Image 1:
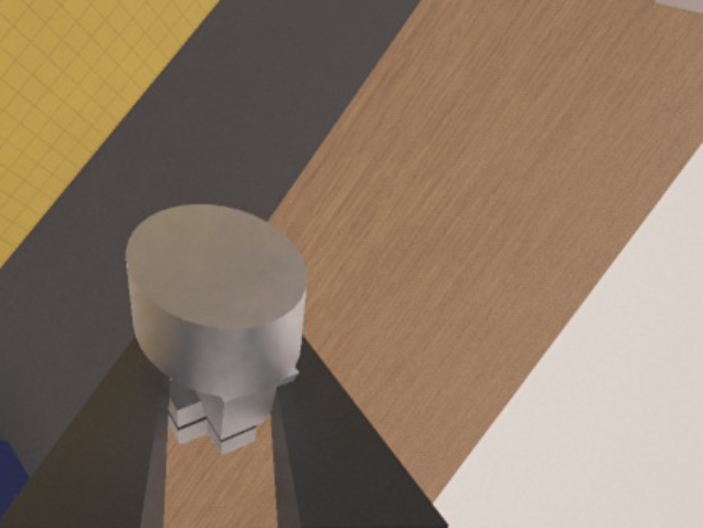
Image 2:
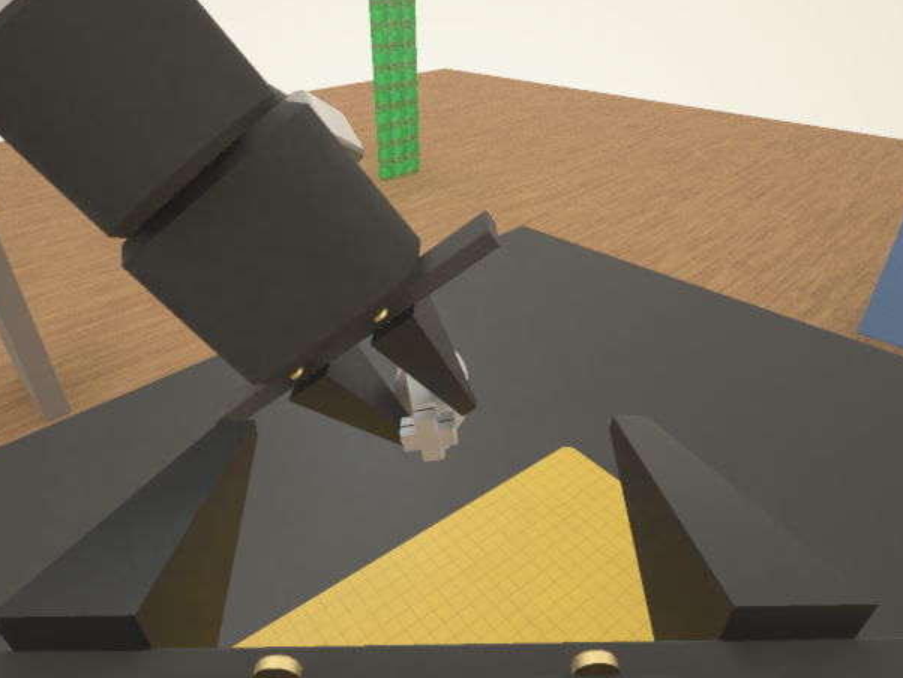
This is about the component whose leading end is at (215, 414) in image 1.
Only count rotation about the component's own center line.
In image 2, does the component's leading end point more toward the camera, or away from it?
Toward
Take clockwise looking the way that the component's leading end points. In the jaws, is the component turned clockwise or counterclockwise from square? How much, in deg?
Counterclockwise, 26 degrees
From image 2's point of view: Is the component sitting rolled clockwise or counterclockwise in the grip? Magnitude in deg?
Clockwise, 26 degrees
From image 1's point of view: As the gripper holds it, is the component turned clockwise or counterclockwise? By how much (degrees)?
Counterclockwise, 26 degrees
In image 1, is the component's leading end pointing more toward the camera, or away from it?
Away
